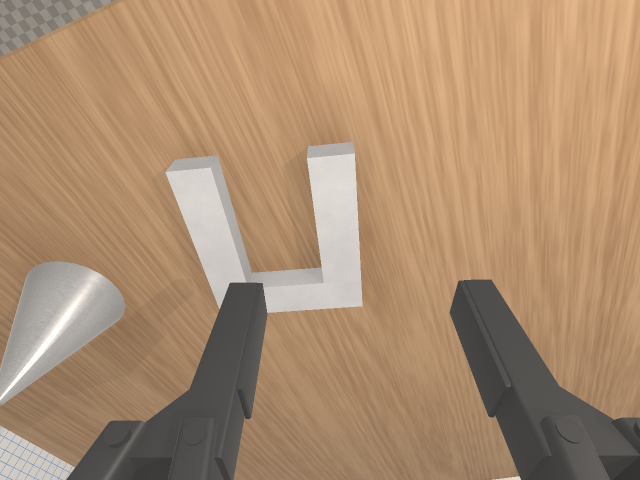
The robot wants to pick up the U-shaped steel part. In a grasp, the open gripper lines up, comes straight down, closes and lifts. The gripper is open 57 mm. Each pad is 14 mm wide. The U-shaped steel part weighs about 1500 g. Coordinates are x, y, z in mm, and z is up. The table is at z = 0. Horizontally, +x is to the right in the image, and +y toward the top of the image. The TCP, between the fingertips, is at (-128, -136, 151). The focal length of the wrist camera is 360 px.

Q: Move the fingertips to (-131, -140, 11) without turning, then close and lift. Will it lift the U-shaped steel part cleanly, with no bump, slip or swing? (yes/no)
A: no

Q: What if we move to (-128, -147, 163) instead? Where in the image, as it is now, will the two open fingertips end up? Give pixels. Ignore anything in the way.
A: (260, 353) and (454, 351)

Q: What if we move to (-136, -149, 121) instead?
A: (257, 267) and (402, 265)
